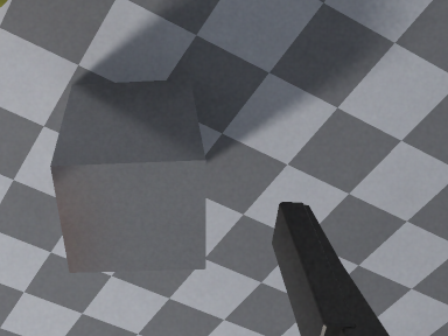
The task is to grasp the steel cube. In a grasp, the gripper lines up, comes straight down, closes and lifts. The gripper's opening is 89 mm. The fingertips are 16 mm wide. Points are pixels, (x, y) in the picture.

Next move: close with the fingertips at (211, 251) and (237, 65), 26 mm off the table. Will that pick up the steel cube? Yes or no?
No
